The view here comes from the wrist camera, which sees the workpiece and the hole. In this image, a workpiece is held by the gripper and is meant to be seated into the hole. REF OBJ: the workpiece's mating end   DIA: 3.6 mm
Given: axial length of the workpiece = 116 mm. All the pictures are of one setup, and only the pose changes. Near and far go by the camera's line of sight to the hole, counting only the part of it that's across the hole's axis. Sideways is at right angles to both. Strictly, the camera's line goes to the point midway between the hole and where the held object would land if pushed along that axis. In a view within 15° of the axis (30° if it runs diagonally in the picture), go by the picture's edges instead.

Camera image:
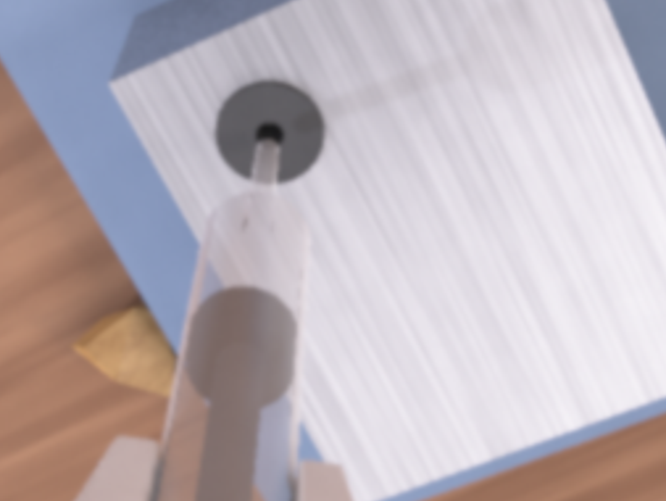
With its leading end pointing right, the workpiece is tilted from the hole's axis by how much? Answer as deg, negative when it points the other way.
0
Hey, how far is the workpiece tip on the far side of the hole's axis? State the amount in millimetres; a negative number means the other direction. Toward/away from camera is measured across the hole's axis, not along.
0
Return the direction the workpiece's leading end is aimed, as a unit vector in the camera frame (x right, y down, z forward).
[0.05, -0.41, 0.91]

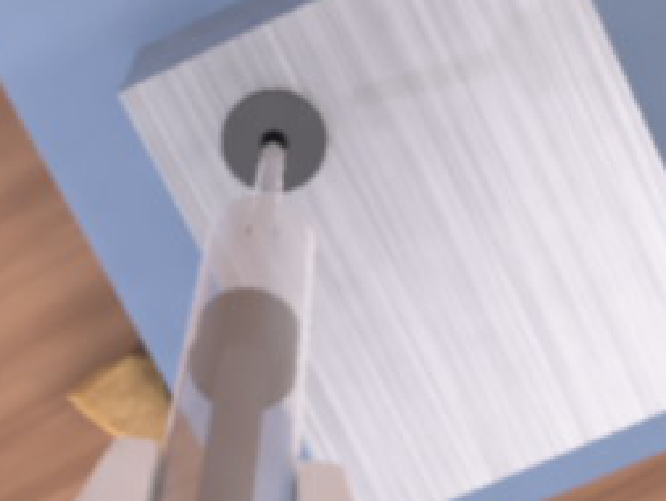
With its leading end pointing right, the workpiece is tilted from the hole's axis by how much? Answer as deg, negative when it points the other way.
+2
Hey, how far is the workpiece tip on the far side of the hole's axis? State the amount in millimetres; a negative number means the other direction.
-2
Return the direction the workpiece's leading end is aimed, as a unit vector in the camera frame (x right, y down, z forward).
[0.06, -0.40, 0.91]

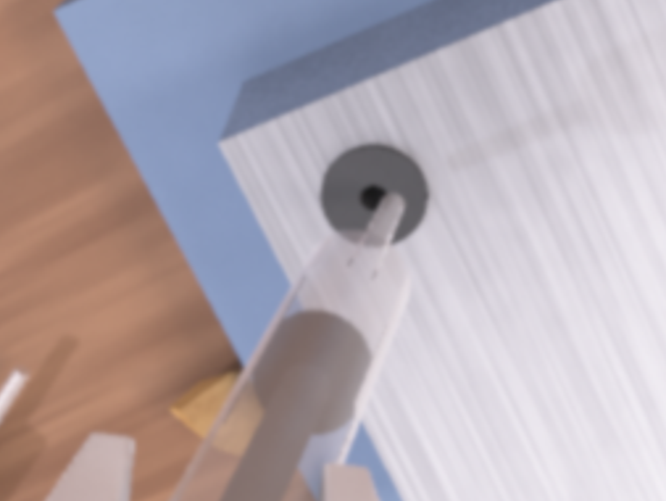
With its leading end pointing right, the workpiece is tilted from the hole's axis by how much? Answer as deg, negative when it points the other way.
+8
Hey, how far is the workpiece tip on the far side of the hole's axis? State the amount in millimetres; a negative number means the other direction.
-2
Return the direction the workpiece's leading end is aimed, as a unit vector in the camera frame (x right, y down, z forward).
[0.24, -0.31, 0.92]

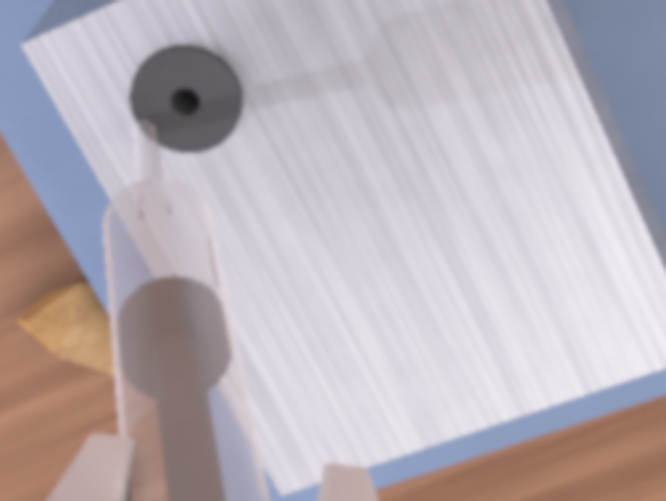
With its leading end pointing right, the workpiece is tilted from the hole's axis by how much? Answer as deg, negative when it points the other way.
-14
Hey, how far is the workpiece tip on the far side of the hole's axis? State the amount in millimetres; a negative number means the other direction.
+6
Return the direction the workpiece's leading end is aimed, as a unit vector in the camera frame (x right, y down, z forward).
[-0.14, -0.44, 0.89]

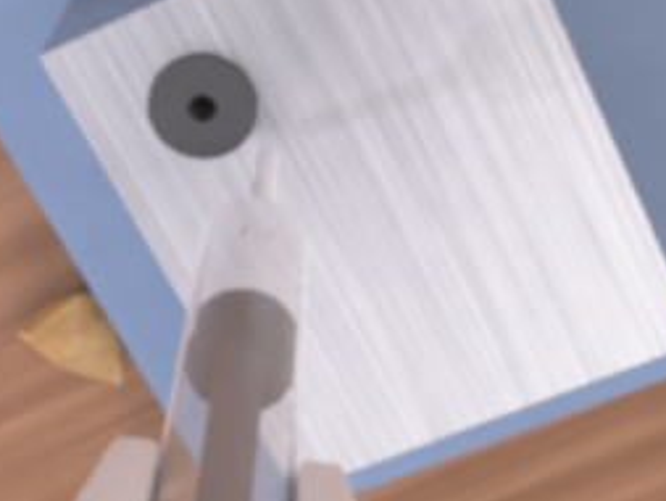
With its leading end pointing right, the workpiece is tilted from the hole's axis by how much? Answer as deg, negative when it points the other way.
0
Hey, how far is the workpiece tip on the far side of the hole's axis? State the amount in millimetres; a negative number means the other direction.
+3
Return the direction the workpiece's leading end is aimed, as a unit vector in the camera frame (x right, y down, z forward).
[0.05, -0.40, 0.92]

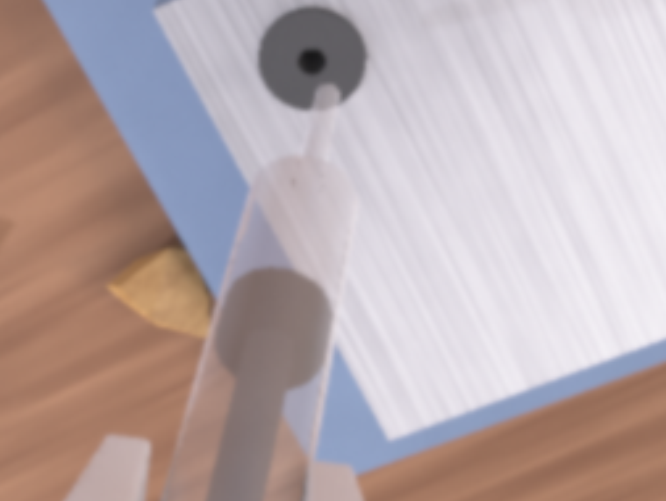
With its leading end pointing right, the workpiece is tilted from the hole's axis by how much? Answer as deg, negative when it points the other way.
+5
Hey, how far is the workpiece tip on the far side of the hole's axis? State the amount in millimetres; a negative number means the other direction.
-1
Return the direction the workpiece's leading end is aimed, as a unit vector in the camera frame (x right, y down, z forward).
[0.14, -0.52, 0.84]

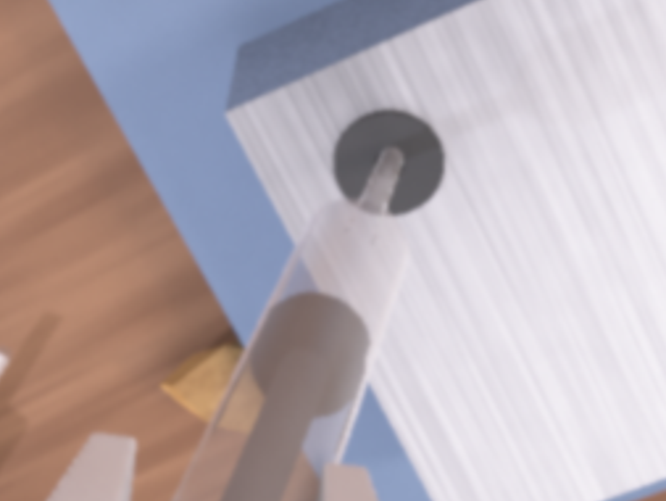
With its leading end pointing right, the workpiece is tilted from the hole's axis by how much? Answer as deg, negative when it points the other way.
+11
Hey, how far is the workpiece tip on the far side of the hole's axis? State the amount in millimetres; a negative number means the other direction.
-2
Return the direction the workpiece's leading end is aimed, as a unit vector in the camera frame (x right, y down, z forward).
[0.24, -0.40, 0.88]

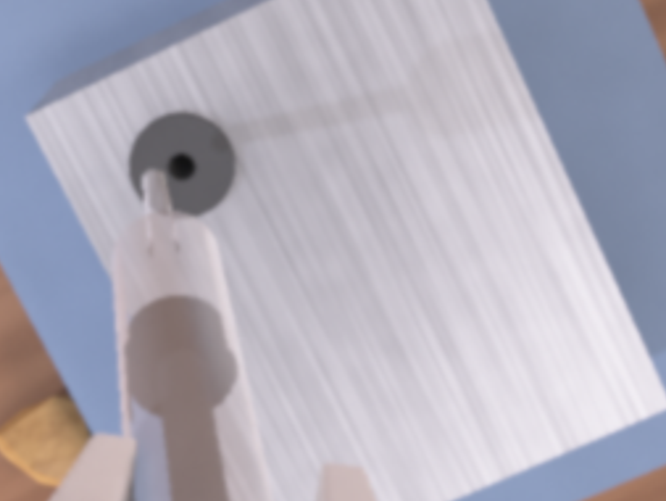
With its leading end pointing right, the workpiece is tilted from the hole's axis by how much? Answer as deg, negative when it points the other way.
-11
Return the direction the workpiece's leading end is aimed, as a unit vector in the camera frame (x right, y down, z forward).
[-0.13, -0.35, 0.93]
